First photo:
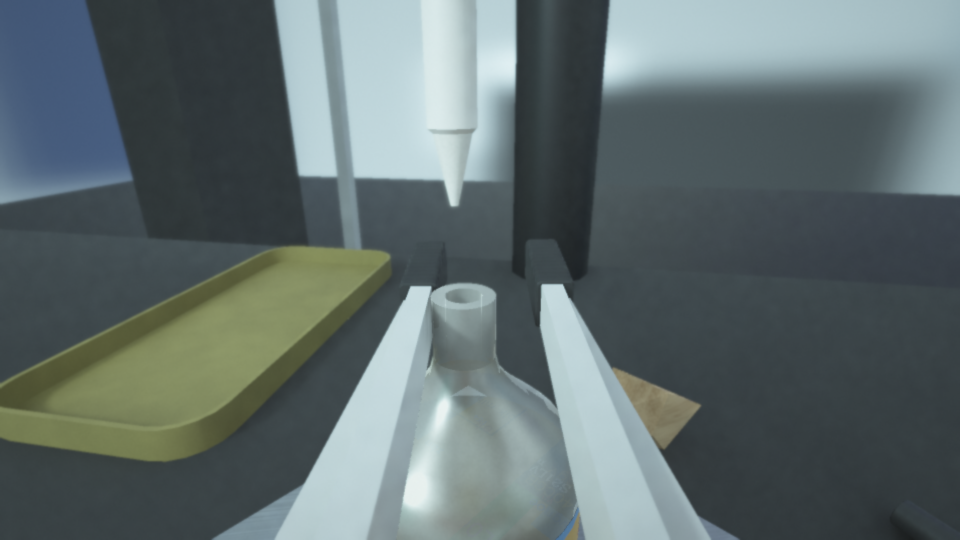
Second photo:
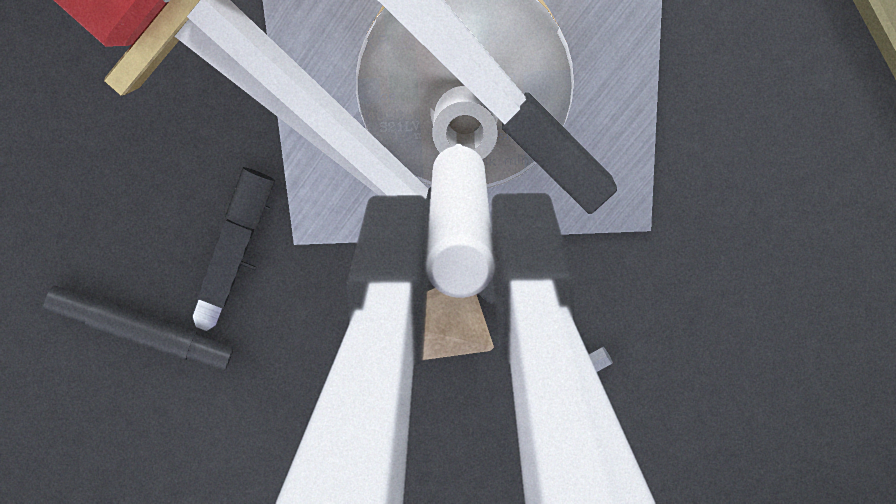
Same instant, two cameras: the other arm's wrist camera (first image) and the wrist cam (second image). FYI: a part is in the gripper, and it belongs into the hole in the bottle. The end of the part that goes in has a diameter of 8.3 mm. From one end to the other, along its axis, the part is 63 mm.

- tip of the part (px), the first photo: (454, 205)
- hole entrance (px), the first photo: (463, 295)
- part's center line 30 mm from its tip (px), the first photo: (450, 52)
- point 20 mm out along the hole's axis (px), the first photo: (462, 214)
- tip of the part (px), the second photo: (458, 147)
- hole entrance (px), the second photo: (464, 133)
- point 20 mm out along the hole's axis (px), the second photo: (465, 158)
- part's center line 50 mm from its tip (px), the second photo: (459, 236)
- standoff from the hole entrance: 22.8 mm
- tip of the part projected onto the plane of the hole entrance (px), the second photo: (458, 119)
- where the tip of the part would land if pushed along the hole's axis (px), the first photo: (456, 301)
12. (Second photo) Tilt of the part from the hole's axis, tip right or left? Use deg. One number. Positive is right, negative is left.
-0.5
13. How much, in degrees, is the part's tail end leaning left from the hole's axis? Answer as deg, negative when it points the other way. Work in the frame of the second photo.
-0.5
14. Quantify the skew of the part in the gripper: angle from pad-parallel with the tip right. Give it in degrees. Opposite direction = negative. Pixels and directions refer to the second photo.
0.0
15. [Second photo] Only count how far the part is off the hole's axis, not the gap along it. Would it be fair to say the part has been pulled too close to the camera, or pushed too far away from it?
pulled
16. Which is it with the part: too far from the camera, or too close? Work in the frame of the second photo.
Too close to the camera, 3.4 mm.
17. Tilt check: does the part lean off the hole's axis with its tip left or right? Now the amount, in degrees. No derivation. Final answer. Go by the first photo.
right, 0.3°
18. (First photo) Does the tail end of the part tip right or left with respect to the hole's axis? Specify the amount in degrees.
left, 0.3°
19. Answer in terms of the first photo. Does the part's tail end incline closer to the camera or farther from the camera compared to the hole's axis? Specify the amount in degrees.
farther, 0.4°
